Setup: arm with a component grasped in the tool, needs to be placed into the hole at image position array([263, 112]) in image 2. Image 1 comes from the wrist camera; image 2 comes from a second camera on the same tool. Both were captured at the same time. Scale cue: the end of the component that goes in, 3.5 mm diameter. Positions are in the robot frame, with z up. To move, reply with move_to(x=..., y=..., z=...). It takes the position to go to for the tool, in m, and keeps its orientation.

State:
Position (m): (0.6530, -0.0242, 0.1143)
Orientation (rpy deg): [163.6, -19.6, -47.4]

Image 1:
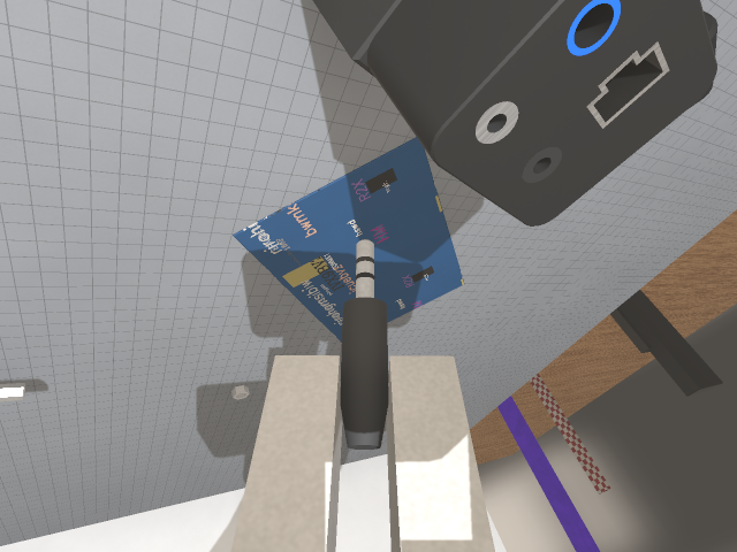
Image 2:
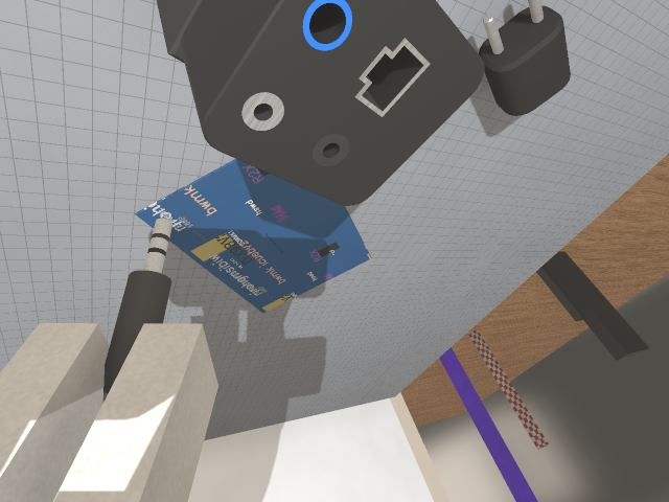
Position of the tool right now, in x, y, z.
(0.6530, -0.0242, 0.1143)
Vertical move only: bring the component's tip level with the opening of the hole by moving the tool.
move_to(x=0.6530, y=-0.0242, z=0.1124)
